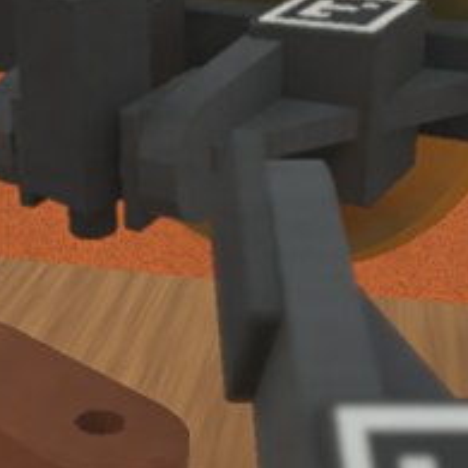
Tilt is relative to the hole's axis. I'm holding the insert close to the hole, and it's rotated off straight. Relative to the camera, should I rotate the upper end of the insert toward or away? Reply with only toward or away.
away
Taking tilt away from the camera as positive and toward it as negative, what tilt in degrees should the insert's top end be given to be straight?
+6.3°
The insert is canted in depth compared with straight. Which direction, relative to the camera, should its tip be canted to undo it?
Toward the camera
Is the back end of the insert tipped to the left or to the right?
left
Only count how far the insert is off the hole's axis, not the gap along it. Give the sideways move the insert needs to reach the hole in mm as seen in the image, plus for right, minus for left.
+1.3 mm
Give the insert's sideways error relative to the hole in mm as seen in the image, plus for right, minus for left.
-1.3 mm
